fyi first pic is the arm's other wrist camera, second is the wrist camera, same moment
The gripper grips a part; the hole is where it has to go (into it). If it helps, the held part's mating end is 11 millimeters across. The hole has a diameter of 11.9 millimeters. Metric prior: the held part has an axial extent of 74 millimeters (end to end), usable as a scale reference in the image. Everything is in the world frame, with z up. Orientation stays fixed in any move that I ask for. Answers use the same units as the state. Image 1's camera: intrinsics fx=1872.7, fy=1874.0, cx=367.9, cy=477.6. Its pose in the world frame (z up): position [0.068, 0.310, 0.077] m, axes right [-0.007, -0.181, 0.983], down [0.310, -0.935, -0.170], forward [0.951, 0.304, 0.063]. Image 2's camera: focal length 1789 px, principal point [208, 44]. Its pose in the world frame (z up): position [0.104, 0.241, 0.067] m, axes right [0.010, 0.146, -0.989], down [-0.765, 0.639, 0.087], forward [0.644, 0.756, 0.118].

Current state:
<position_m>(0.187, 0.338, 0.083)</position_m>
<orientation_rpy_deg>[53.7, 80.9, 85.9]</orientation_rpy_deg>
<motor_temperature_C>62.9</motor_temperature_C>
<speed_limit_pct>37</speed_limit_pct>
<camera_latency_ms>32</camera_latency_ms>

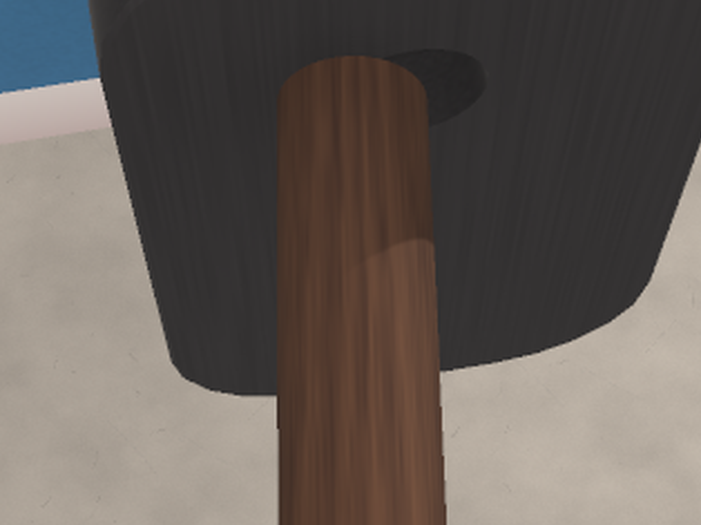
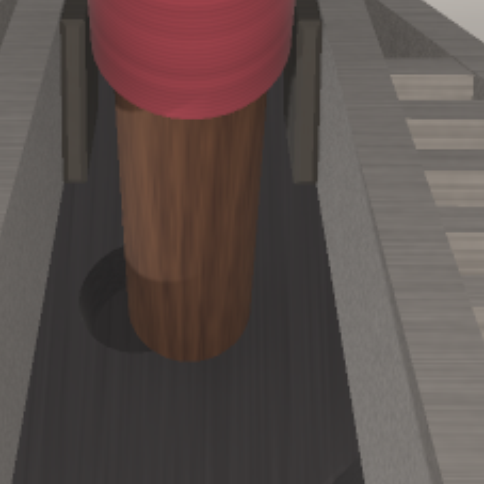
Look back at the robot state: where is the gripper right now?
(0.187, 0.338, 0.083)

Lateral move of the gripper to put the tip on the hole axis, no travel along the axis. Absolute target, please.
(0.189, 0.338, 0.088)
